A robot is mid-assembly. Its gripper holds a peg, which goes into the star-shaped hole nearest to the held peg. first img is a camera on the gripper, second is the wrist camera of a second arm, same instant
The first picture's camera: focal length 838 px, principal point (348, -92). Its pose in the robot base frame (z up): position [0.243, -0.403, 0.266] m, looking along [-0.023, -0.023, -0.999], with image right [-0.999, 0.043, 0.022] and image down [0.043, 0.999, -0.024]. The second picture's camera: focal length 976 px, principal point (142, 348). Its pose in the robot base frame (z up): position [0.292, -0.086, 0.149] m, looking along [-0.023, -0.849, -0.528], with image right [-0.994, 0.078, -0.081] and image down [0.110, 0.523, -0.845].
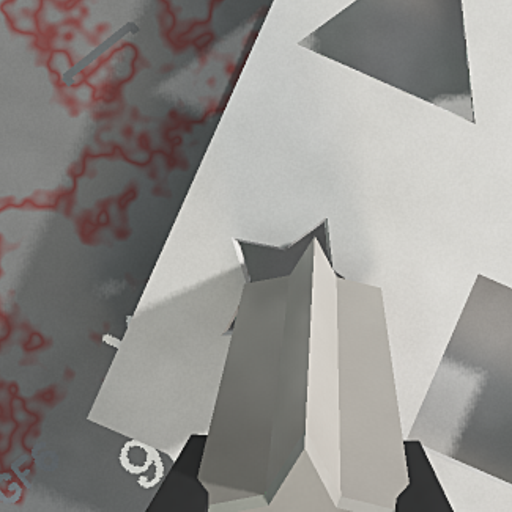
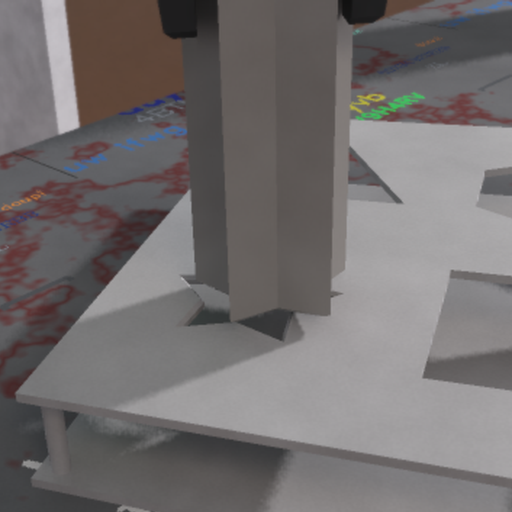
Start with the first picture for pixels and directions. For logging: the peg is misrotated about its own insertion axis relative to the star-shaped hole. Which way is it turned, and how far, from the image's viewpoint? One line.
counterclockwise 22 degrees

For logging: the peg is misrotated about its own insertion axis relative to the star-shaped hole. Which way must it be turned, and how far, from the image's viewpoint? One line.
clockwise 22 degrees

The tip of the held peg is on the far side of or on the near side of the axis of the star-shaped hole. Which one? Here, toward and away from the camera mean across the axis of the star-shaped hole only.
Far side

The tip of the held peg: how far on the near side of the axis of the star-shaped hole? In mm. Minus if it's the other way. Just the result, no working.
-2
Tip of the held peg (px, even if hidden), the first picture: (312, 306)
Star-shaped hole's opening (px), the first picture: (293, 292)
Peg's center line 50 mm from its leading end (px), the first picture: (307, 409)
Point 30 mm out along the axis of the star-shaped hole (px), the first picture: (288, 346)
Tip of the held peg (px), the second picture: (272, 290)
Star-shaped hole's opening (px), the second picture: (250, 296)
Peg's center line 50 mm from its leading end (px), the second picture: (270, 93)
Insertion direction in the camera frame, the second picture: [0.08, 0.85, 0.53]
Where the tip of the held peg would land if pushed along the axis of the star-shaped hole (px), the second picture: (273, 300)
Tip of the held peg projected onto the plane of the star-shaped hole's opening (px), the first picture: (312, 302)
